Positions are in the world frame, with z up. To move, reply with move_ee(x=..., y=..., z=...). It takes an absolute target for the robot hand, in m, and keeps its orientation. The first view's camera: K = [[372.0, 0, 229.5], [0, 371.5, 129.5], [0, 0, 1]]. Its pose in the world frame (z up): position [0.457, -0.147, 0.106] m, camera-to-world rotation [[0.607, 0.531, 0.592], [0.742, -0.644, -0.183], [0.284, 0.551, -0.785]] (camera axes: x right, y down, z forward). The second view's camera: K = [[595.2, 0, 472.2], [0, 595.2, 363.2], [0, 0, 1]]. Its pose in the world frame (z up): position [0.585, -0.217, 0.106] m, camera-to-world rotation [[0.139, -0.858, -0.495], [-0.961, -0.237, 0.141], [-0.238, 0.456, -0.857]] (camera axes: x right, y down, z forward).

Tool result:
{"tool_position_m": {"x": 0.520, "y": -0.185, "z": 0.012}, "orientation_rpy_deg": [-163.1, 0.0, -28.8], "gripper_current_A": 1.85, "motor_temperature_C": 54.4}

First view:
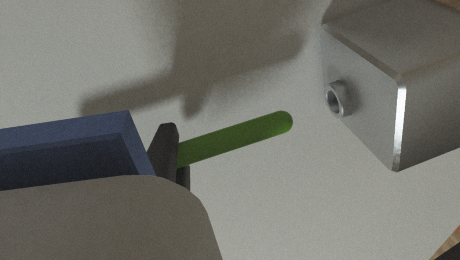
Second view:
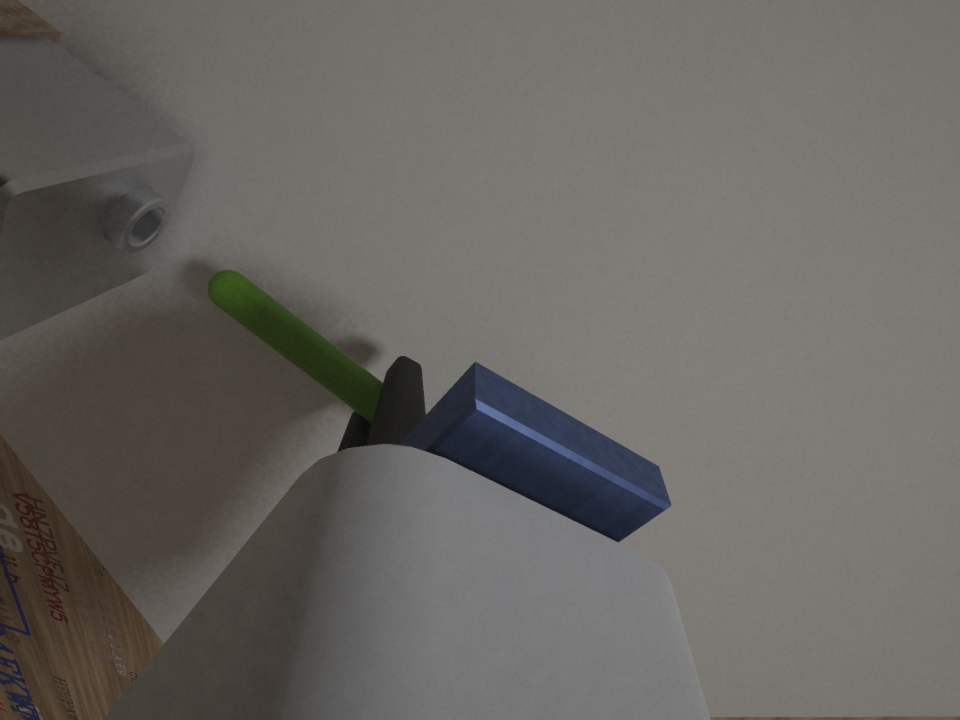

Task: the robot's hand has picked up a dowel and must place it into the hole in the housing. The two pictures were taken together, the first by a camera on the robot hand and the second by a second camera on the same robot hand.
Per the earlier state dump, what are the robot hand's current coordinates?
{"x": 0.520, "y": -0.185, "z": 0.012}

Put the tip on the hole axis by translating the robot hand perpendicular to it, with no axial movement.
move_ee(x=0.520, y=-0.185, z=0.011)

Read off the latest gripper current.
1.85 A
